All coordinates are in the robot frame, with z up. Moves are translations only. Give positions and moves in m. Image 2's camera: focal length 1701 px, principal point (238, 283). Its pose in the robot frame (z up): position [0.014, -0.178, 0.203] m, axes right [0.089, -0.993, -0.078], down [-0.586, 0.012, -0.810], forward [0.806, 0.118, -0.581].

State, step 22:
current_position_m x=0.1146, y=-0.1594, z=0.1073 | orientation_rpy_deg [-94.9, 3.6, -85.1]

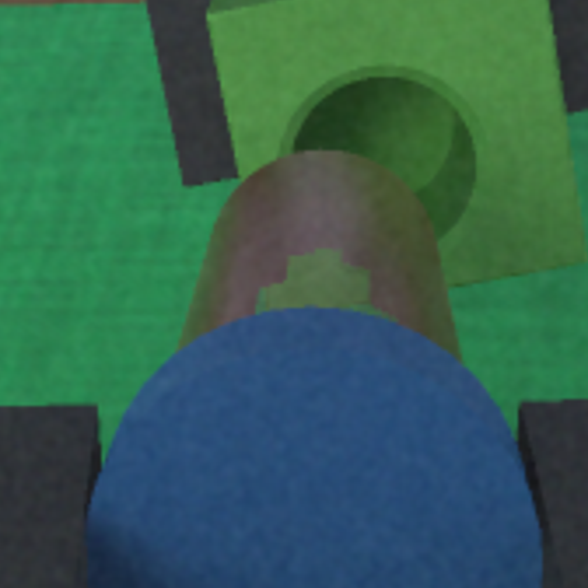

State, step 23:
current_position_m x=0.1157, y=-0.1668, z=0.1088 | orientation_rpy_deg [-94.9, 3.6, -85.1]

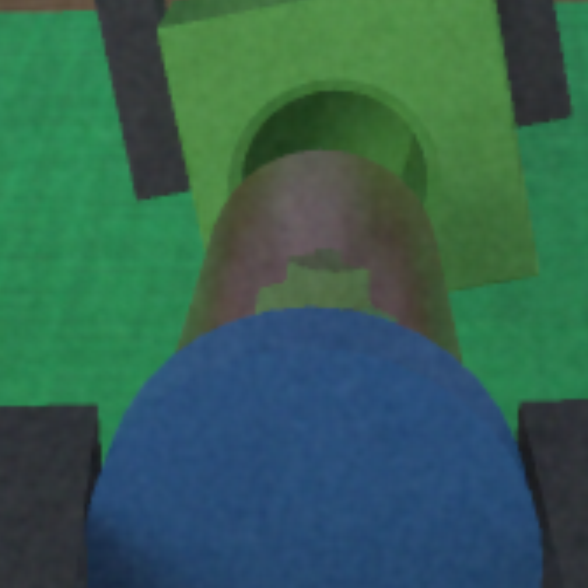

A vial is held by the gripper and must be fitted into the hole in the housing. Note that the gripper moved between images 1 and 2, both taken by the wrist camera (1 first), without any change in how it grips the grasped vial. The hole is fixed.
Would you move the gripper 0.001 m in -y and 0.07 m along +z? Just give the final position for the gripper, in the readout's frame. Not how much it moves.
x=0.1157, y=-0.1678, z=0.1788

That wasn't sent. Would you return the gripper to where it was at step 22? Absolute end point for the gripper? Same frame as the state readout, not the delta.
x=0.1146, y=-0.1594, z=0.1073
